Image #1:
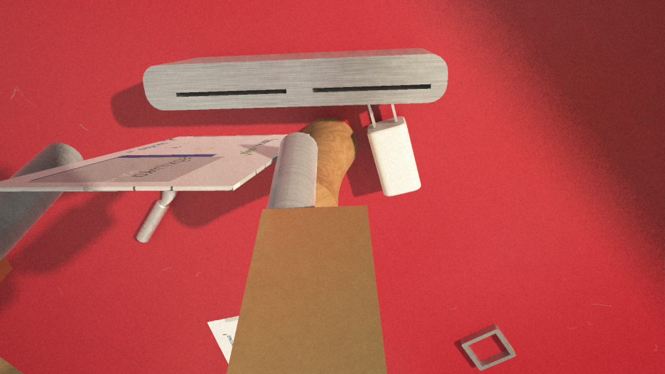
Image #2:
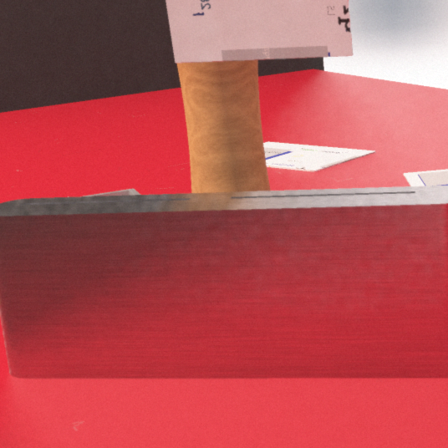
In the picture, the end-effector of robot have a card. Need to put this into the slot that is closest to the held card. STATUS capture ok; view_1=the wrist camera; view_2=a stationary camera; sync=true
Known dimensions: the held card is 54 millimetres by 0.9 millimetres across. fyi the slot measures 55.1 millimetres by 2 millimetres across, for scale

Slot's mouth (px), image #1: (230, 93)
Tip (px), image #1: (243, 136)
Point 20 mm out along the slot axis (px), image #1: (215, 100)
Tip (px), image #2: (263, 59)
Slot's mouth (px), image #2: (321, 195)
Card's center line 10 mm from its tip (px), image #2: (259, 26)
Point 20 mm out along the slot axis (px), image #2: (316, 127)
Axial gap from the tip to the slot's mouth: 39 mm
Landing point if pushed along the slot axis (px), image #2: (275, 187)
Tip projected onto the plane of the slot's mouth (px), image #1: (267, 116)
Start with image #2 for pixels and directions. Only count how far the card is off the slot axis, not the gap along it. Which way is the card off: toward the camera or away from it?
Away from the camera, 15 mm.
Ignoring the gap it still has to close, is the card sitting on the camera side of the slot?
No
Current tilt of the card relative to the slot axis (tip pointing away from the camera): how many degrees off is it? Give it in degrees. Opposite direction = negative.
8
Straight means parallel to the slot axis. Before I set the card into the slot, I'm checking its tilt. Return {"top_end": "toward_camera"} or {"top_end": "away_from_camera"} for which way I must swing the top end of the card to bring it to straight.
{"top_end": "away_from_camera"}
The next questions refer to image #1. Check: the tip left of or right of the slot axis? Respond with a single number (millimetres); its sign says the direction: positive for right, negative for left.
17
